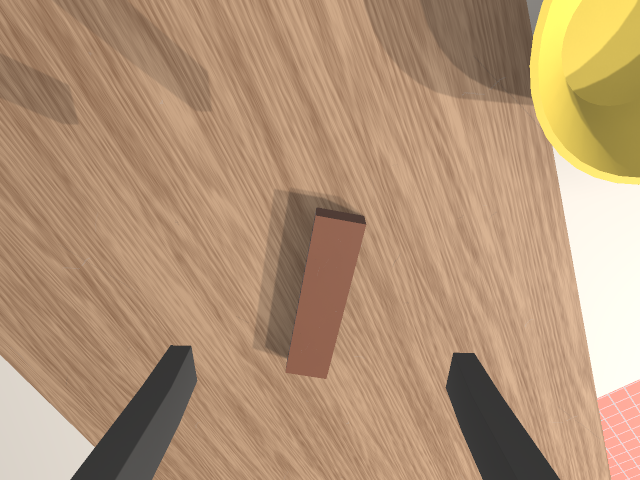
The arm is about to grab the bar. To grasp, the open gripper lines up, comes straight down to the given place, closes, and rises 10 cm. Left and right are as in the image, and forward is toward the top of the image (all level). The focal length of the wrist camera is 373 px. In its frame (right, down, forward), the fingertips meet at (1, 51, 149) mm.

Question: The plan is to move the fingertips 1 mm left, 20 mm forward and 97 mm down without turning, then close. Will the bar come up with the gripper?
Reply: Yes

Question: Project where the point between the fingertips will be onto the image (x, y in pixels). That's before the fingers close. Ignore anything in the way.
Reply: (322, 226)
